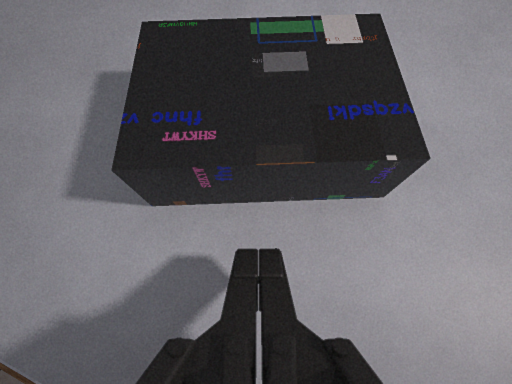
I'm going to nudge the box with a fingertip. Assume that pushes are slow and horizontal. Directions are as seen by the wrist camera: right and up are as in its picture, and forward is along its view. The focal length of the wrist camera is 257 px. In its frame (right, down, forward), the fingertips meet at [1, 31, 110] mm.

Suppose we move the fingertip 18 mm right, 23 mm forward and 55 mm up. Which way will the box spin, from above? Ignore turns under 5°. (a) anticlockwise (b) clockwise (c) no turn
a

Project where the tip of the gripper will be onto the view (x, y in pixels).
[291, 146]

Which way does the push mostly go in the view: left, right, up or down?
up

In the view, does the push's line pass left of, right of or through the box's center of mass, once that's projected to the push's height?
Right of it
